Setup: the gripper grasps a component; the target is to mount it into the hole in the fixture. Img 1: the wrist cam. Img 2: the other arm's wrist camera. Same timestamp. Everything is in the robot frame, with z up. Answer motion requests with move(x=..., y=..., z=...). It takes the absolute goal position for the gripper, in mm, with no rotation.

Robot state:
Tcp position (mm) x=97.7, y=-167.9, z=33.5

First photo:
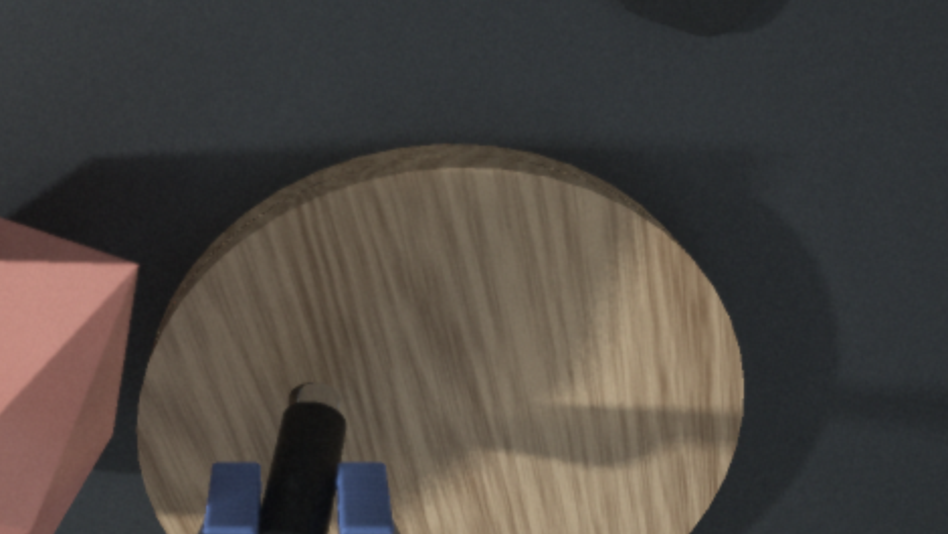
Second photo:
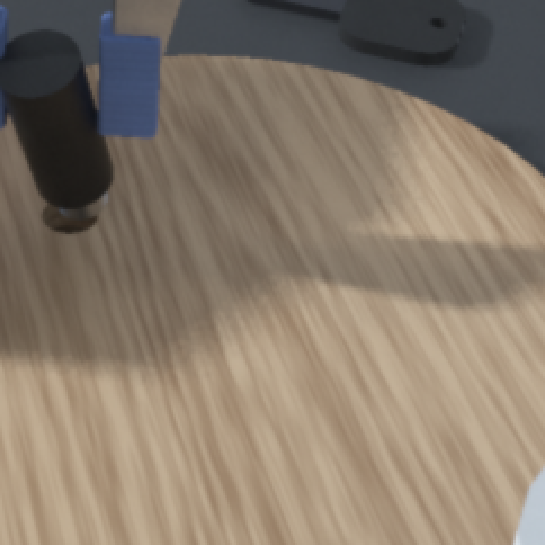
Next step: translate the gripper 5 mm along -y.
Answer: move(x=97.7, y=-172.9, z=33.5)
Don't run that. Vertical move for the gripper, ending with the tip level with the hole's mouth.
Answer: move(x=97.7, y=-167.9, z=32.1)
